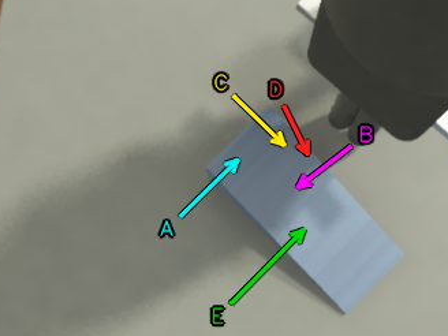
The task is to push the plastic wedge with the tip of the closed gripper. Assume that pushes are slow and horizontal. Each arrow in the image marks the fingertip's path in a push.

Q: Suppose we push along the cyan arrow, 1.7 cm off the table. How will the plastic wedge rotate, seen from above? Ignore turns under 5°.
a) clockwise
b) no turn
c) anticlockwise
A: a
